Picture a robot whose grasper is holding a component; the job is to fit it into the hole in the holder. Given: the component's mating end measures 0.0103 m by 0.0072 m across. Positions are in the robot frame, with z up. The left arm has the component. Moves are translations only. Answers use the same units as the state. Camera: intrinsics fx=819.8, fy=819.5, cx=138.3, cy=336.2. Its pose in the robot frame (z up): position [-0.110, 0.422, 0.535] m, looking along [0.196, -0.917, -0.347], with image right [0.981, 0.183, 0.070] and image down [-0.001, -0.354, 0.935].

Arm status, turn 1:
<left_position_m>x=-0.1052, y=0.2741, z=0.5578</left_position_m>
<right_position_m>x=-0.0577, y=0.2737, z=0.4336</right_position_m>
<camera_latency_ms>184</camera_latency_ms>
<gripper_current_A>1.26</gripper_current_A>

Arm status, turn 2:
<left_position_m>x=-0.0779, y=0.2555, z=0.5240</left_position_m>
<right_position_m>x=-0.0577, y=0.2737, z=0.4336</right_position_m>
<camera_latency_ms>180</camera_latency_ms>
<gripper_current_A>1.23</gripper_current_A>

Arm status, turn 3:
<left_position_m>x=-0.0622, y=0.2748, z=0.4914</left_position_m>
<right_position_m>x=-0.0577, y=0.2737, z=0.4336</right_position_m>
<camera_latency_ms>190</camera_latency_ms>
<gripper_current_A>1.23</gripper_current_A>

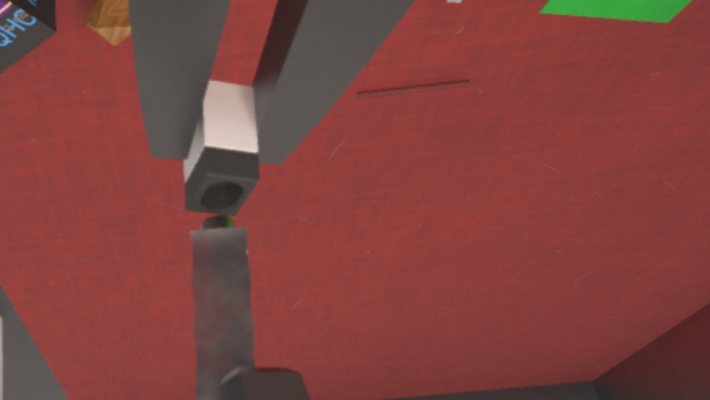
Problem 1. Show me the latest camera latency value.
190 ms
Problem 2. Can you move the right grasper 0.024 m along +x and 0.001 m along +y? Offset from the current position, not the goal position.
x=0.0240, y=0.0010, z=0.0000
